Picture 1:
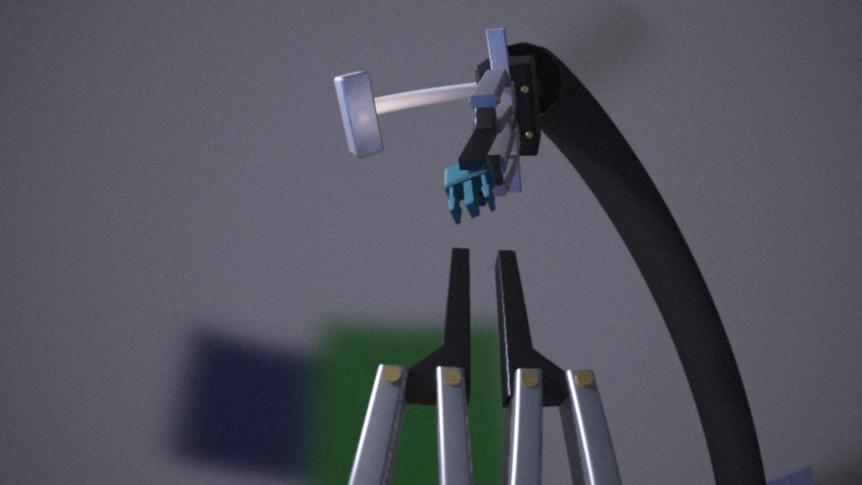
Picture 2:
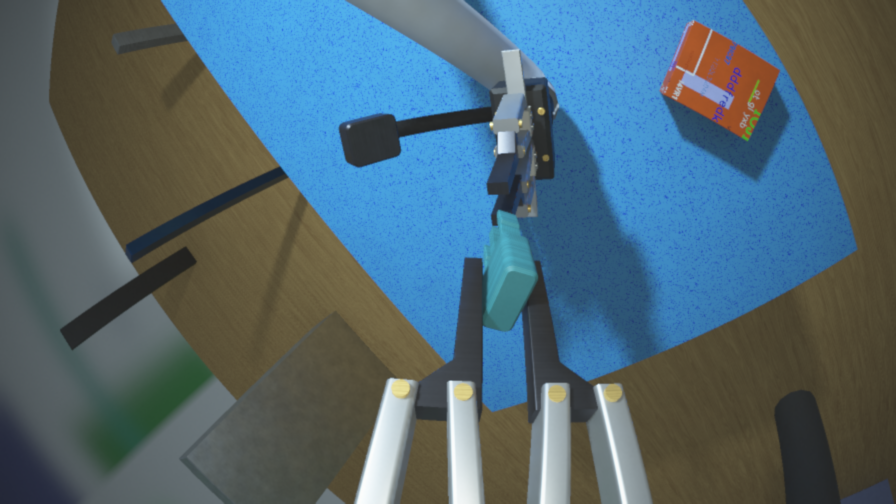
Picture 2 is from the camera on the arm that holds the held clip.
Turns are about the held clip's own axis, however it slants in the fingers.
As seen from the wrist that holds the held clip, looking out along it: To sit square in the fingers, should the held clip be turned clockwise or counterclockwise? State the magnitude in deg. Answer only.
counterclockwise, 15 deg
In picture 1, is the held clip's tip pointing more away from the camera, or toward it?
toward
